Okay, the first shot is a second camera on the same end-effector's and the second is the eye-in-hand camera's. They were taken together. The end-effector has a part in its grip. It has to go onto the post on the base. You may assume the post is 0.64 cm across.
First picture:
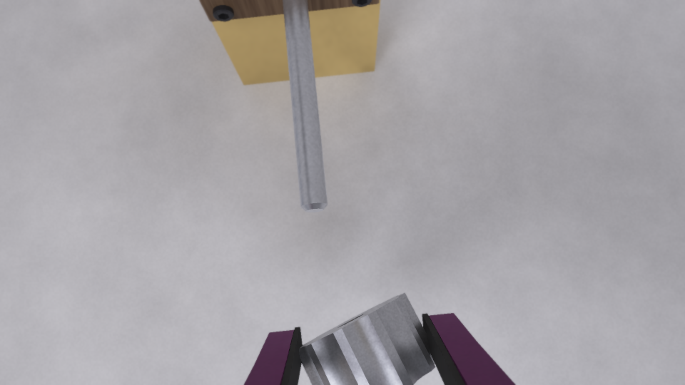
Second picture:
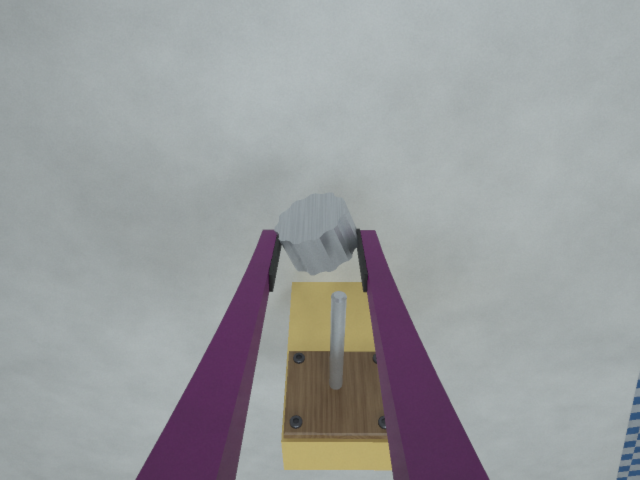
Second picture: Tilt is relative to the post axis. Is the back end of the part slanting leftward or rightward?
It slants leftward.

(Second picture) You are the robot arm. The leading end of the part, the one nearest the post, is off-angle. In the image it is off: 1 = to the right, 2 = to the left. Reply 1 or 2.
1

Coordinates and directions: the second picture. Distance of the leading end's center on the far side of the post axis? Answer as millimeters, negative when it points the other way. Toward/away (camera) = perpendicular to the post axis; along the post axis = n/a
-0.2
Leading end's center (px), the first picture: (350, 320)
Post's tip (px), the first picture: (314, 210)
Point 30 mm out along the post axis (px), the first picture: (327, 344)
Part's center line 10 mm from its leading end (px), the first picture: (371, 363)
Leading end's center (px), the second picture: (325, 248)
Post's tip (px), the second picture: (339, 295)
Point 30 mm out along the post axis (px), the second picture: (341, 239)
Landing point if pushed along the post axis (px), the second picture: (324, 294)
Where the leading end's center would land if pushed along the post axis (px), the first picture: (339, 207)

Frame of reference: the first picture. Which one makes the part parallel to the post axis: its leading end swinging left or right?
Right

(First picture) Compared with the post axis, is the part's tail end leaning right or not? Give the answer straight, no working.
Yes
